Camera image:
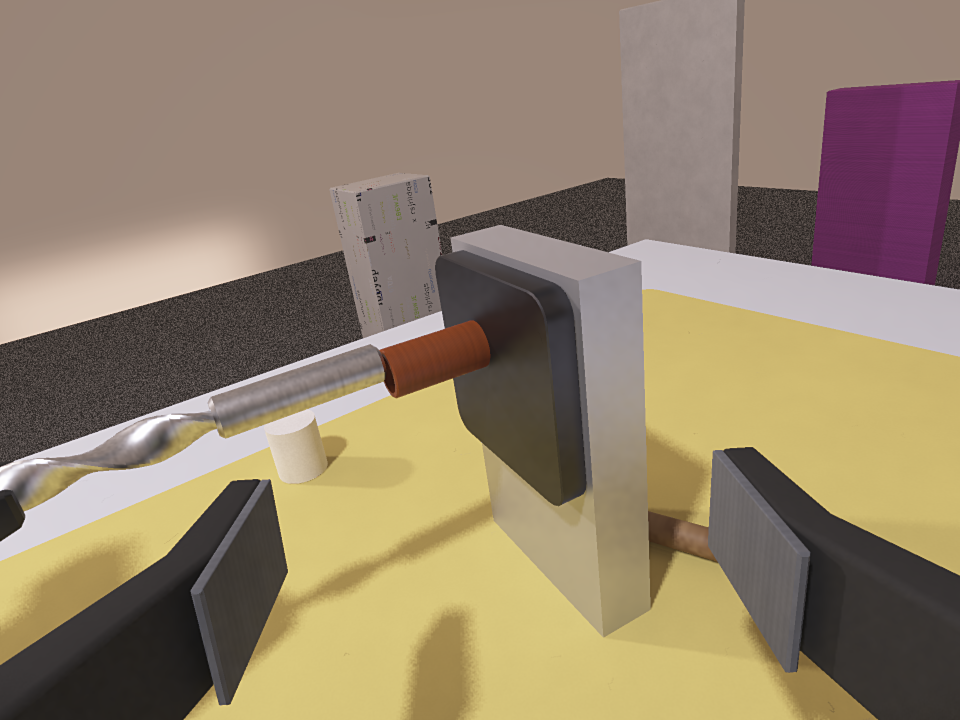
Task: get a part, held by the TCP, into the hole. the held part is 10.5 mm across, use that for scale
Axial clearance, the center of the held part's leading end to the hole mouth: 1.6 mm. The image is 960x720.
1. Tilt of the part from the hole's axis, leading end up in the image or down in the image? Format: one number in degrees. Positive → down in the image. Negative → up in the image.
-1

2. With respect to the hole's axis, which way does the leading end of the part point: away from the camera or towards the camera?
away

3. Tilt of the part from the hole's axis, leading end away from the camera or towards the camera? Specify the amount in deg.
2° away
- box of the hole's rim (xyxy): [379, 355, 395, 393]
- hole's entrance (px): (386, 374)
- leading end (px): (379, 361)

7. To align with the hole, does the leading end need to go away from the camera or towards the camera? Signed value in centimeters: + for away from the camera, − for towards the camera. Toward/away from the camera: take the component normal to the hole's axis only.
+0.31

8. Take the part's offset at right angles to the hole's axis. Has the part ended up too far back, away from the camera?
No
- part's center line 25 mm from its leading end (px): (286, 394)
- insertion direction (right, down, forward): [0.88, -0.30, 0.38]
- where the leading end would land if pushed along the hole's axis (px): (385, 360)
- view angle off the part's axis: 74°
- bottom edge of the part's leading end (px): (384, 376)
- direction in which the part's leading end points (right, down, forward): [0.86, -0.31, 0.41]
